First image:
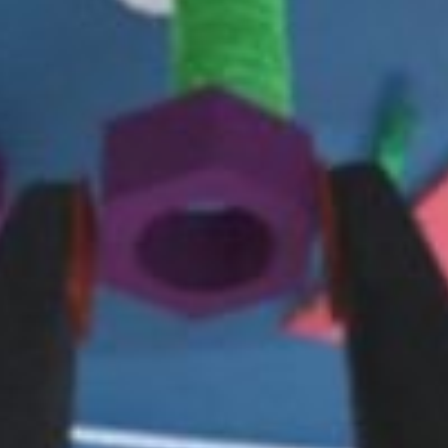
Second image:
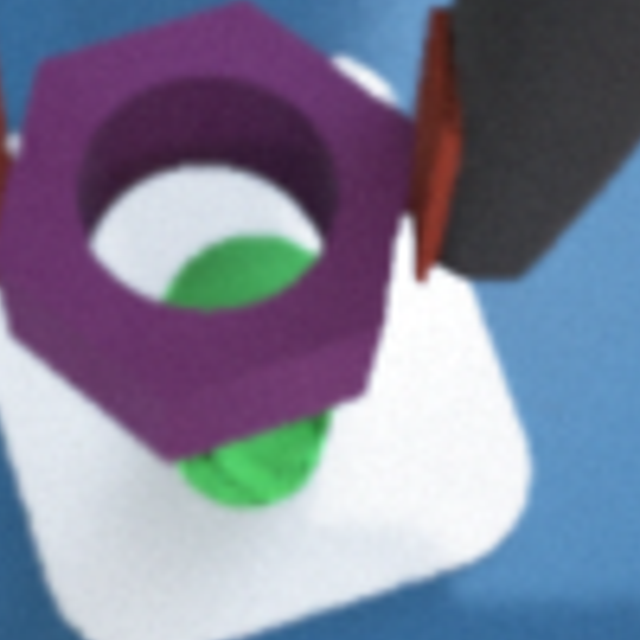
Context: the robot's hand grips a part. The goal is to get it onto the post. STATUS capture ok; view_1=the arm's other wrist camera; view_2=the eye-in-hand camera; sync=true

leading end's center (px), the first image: (203, 166)
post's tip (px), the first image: (232, 110)
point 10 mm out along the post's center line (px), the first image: (235, 171)
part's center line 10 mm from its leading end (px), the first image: (205, 227)
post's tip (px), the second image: (257, 325)
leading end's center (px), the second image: (205, 273)
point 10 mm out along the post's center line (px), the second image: (261, 287)
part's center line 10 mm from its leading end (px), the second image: (207, 212)
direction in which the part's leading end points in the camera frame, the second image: [-0.01, 0.33, 0.94]
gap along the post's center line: 9.7 mm
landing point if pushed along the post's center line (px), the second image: (205, 311)
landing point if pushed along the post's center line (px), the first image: (201, 107)
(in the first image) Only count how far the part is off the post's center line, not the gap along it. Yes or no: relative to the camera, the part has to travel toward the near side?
No
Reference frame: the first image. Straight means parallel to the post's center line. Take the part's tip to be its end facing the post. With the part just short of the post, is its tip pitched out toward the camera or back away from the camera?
Back away from the camera
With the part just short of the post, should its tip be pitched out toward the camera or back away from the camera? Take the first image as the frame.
Out toward the camera
